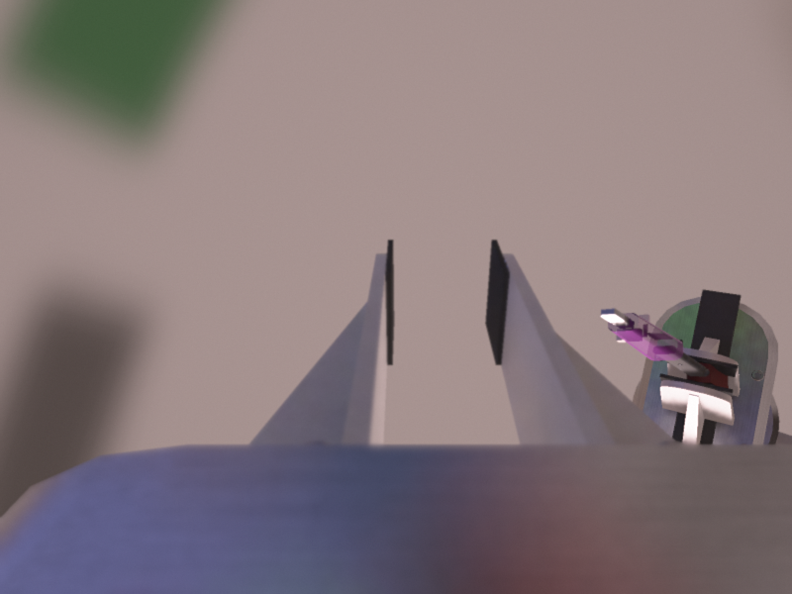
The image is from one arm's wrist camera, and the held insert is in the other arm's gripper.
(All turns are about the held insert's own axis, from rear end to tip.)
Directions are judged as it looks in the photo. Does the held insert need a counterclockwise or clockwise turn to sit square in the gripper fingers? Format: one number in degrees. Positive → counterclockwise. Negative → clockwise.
-11
